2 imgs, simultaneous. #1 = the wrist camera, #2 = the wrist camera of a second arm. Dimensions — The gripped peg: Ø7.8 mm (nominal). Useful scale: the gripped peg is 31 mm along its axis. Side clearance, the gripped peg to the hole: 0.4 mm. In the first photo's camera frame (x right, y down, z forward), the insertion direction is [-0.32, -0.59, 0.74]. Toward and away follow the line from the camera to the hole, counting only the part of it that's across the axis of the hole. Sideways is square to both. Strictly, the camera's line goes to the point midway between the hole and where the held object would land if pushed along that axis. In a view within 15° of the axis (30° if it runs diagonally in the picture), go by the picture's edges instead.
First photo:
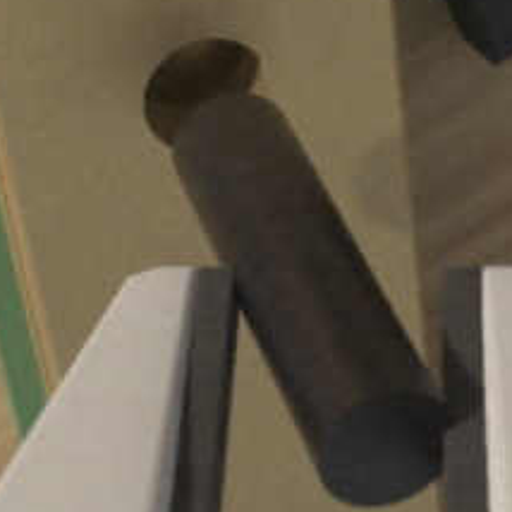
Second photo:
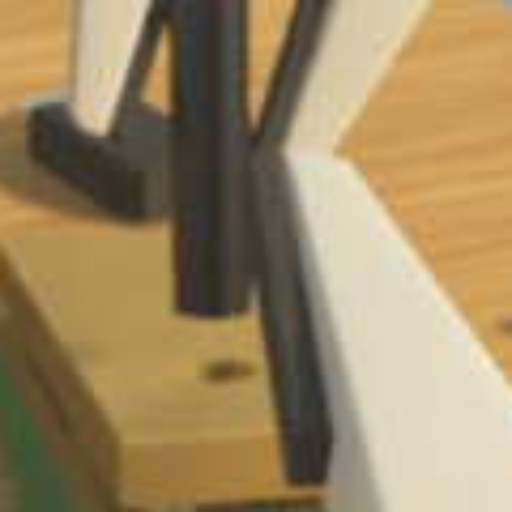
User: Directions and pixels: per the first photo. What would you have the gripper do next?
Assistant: It's lined up and straight, so slide it straight in.
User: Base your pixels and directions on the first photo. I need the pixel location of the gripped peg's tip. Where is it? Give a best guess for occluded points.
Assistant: (232, 147)
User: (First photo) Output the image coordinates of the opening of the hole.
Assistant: (207, 96)
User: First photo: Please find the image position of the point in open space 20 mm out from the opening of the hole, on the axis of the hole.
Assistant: (295, 269)
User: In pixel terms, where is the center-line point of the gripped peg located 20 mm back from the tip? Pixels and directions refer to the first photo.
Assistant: (327, 331)
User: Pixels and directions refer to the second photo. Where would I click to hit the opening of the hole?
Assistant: (213, 370)
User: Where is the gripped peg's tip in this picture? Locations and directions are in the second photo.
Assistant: (212, 310)
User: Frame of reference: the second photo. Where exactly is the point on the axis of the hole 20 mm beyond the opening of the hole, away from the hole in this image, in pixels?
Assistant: (211, 169)
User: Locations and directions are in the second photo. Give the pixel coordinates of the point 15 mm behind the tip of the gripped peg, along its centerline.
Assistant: (210, 158)
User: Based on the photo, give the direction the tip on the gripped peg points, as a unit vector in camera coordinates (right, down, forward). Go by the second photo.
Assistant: [0.04, 0.98, 0.21]
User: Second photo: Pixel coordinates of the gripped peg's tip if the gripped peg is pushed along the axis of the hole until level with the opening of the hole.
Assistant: (213, 370)
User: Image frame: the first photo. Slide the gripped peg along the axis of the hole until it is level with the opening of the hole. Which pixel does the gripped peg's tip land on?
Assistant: (207, 98)
